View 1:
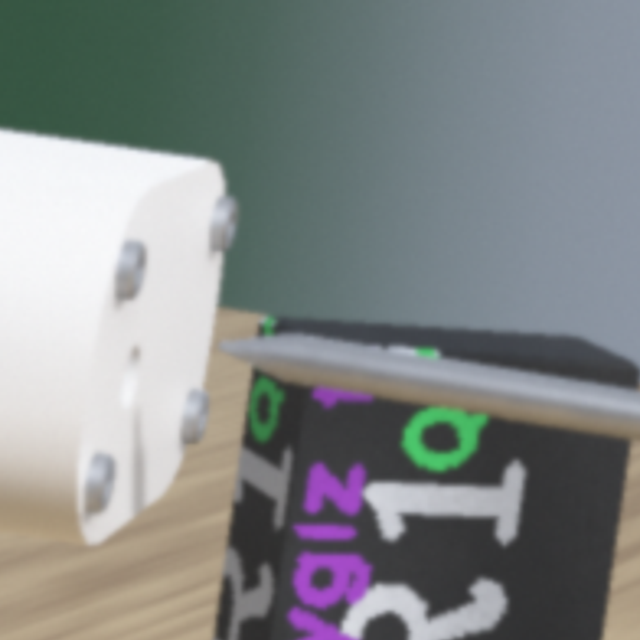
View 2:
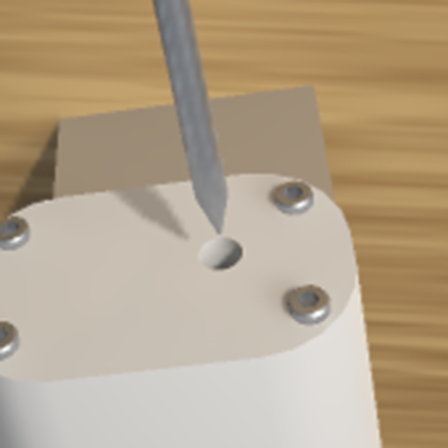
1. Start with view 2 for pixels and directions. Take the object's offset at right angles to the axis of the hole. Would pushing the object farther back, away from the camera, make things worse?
No
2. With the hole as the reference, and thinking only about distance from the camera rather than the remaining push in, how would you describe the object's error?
Closer to the camera than the target
